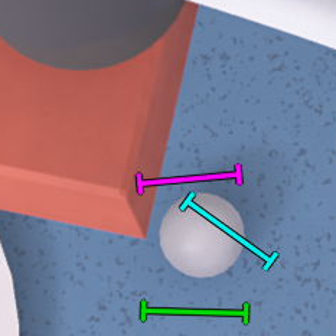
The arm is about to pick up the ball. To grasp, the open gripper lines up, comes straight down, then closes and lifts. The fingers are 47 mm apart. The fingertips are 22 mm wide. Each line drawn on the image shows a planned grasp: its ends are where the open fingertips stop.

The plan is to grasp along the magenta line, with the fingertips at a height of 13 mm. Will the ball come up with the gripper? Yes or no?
No
